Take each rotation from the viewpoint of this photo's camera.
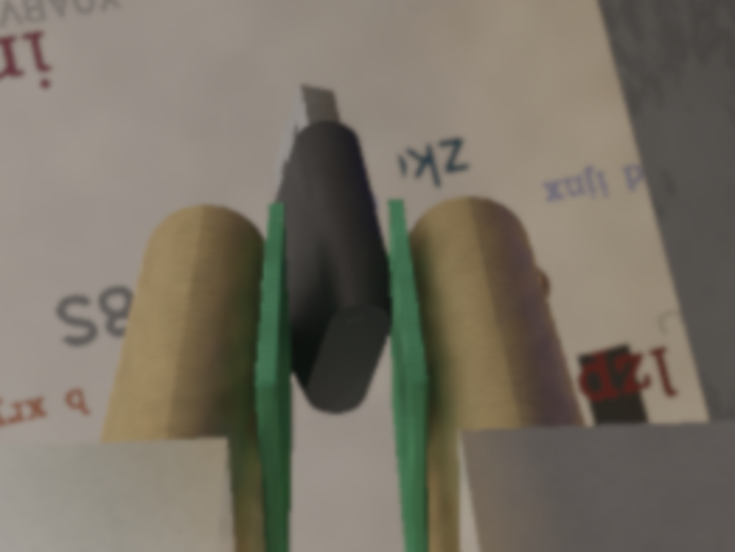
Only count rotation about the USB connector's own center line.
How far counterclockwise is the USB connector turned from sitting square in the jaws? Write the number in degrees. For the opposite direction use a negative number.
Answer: -18
